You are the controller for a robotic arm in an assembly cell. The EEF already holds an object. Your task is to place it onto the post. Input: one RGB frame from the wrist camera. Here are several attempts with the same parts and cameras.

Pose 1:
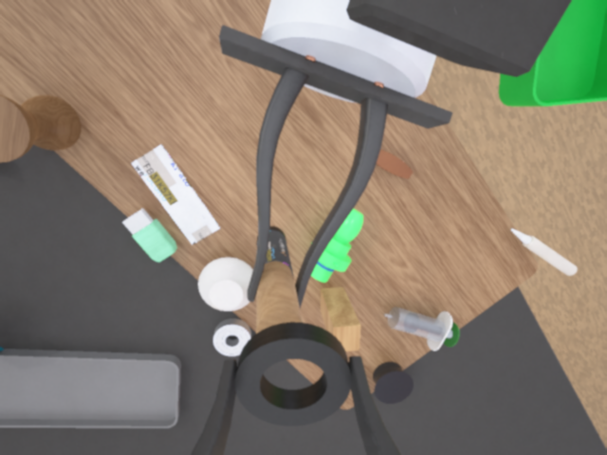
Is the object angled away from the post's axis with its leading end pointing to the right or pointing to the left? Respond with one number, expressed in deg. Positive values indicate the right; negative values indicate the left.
5.0
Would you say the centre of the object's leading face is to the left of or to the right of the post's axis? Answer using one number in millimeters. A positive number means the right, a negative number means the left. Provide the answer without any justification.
3.5
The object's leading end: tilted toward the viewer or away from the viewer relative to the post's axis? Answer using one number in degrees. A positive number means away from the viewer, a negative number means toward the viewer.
-5.9
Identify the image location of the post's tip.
(280, 333)

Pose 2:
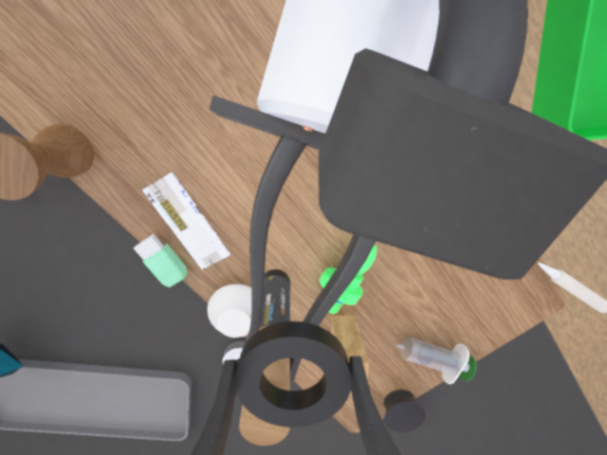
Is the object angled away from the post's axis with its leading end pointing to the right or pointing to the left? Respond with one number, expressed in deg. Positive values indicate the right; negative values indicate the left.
2.0
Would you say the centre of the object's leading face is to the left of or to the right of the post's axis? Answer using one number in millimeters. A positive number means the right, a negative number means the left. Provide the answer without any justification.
10.1
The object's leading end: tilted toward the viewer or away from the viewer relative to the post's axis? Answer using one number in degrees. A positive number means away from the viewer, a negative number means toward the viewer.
-2.4
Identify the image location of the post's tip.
(264, 426)

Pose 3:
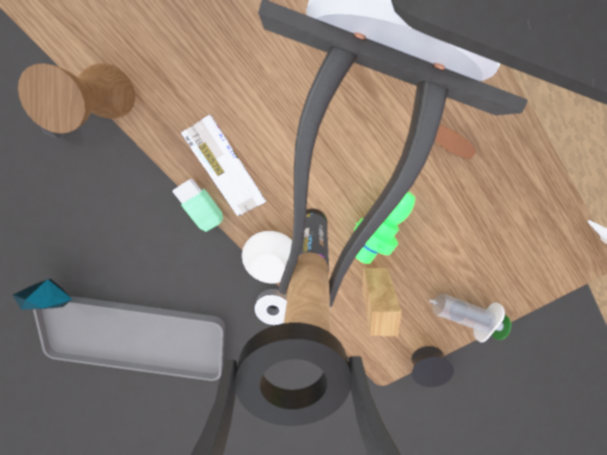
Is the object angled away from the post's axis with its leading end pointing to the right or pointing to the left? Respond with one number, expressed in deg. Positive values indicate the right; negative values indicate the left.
-5.1
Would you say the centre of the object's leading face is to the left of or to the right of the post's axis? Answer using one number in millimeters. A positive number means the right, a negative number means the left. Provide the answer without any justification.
-4.0
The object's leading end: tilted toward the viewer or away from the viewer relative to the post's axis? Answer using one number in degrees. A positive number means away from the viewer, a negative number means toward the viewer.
0.0
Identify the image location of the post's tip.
(306, 336)

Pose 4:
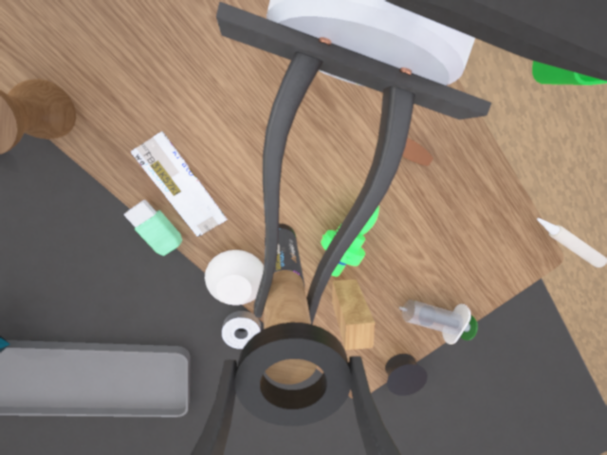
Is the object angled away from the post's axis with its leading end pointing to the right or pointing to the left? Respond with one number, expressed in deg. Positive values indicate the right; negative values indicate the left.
3.2
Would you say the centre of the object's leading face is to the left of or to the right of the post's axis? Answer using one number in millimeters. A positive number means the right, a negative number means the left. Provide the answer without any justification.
0.9
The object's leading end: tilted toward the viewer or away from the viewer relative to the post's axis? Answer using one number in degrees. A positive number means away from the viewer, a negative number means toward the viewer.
-2.1
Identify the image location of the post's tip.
(290, 363)

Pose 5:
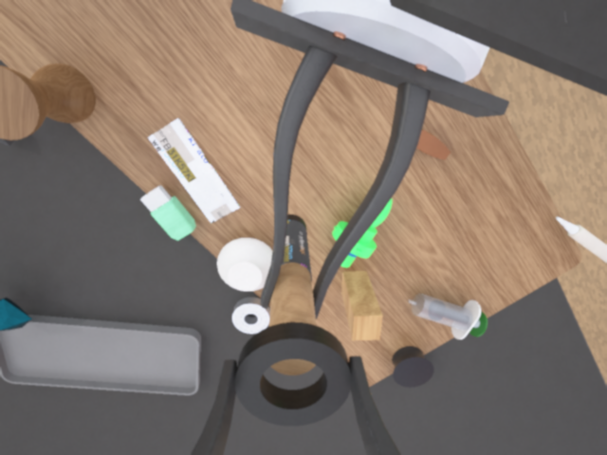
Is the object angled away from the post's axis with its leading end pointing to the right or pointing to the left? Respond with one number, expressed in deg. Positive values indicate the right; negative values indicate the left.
0.0
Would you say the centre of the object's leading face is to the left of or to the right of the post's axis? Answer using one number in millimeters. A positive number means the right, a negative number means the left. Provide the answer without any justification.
0.0
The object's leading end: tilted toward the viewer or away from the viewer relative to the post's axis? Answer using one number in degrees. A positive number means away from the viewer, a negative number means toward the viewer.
0.0
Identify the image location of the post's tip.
(293, 355)

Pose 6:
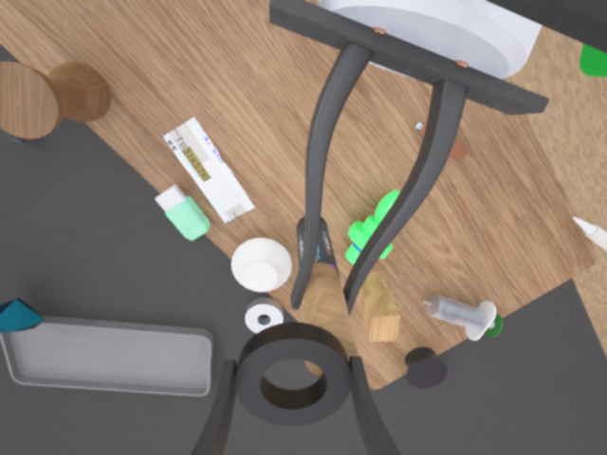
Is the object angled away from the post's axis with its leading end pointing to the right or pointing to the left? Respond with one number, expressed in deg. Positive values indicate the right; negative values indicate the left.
0.0
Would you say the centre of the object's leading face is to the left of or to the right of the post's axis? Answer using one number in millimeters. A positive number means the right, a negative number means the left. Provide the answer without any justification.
-14.2
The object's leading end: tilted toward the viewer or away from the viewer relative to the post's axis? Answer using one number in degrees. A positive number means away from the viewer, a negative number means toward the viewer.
0.0
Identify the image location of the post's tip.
(331, 358)

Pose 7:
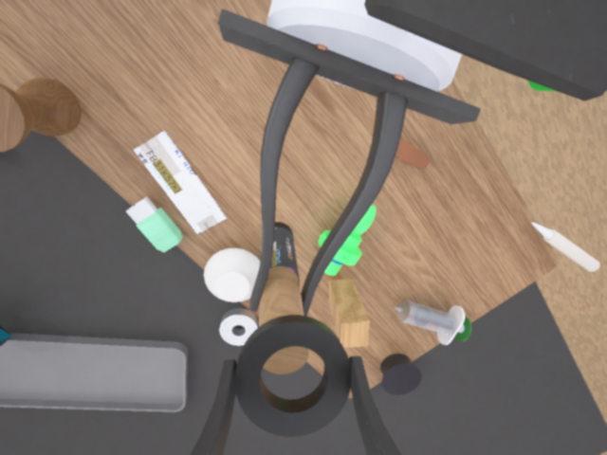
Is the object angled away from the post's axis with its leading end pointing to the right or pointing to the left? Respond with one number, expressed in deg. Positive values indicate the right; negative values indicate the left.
-1.4
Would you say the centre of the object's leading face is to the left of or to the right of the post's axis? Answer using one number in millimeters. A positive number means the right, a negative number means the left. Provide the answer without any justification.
3.2
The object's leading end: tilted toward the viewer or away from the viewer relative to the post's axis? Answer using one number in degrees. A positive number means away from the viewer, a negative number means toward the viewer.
17.4
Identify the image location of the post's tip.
(283, 353)
